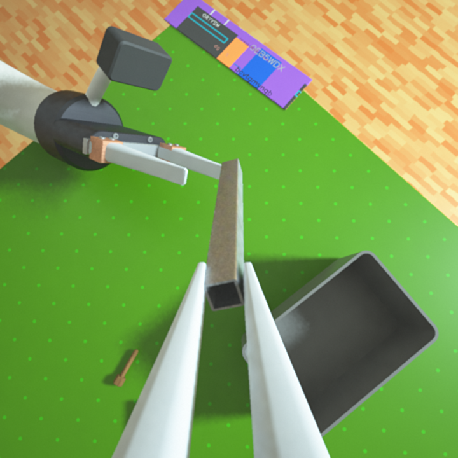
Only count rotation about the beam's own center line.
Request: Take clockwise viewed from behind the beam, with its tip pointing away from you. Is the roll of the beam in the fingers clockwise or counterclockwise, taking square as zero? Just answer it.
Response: counterclockwise
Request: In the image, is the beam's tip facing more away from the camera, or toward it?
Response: away
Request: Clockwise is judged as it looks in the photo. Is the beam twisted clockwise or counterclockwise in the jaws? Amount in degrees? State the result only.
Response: counterclockwise, 15°
